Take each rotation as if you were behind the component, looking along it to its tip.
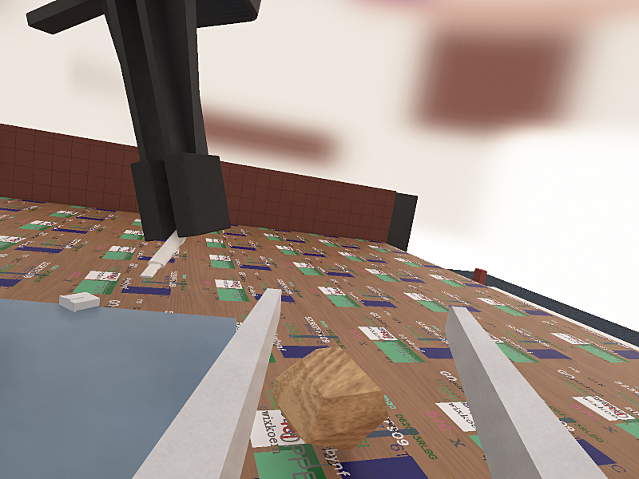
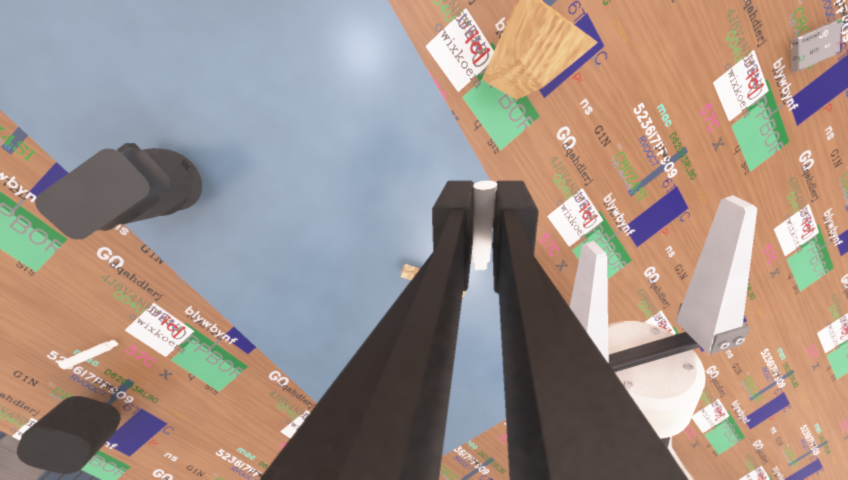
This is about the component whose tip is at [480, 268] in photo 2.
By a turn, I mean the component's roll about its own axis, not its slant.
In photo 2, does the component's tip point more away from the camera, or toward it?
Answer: away

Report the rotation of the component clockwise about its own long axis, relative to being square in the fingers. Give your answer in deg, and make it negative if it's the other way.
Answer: -9.4
